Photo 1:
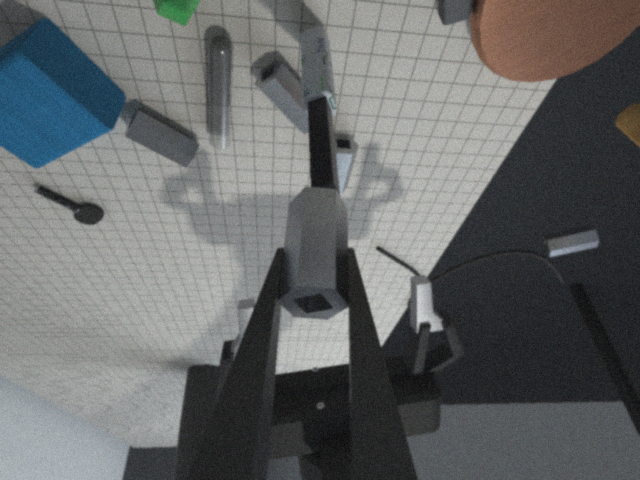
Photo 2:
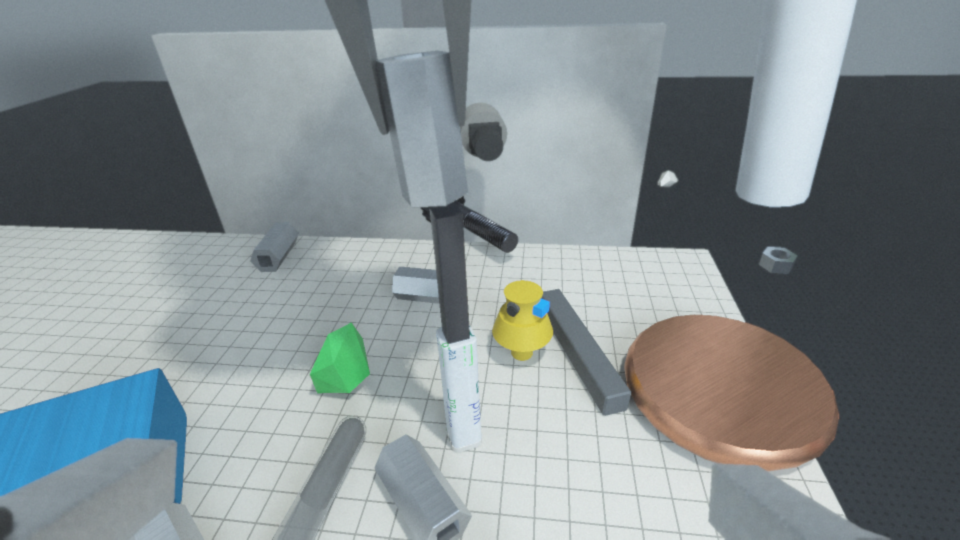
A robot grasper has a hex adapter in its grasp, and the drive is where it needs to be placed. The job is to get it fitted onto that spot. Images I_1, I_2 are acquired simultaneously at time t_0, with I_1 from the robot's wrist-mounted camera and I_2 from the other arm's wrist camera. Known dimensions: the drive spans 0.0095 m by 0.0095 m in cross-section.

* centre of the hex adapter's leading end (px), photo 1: (318, 205)
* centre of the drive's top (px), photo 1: (325, 193)
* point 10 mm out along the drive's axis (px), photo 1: (327, 213)
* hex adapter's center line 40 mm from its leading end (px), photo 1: (313, 296)
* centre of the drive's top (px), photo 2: (445, 210)
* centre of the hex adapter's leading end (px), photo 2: (435, 195)
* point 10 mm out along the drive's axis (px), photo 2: (443, 183)
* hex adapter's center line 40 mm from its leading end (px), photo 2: (413, 67)
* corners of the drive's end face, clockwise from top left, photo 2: (429, 207), (455, 202), (463, 214), (435, 219)
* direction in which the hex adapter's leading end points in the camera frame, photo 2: [0.11, 0.86, 0.50]
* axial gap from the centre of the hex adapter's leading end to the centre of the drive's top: 6 mm
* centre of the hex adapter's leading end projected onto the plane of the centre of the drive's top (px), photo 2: (436, 211)
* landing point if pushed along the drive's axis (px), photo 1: (317, 194)
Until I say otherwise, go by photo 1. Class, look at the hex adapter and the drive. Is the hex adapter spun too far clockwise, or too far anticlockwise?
anticlockwise
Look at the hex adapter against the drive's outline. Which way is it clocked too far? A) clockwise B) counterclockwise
B
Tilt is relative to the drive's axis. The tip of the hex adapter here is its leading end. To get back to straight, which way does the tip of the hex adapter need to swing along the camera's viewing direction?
Toward the camera
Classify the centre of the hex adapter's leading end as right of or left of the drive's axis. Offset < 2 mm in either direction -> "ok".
left
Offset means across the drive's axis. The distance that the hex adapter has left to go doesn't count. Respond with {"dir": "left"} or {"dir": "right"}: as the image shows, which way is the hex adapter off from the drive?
{"dir": "left"}
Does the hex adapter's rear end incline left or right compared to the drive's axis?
left
